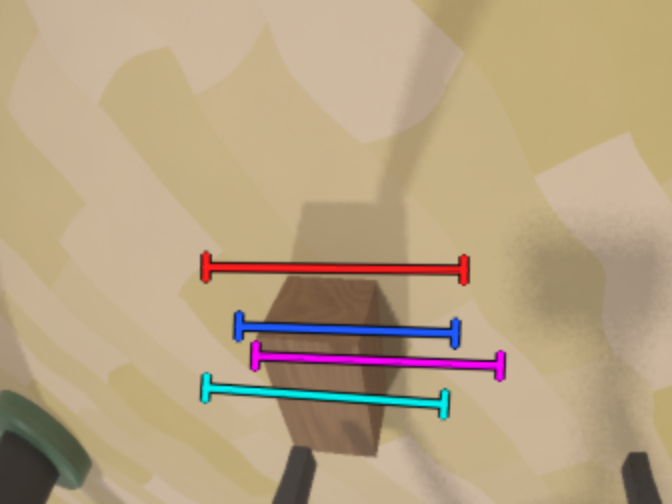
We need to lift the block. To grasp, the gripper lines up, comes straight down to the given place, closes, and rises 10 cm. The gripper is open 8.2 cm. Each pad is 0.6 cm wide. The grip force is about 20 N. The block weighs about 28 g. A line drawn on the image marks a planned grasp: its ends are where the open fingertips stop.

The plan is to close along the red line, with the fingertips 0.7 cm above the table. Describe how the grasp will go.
The fingers miss it, and close on air.
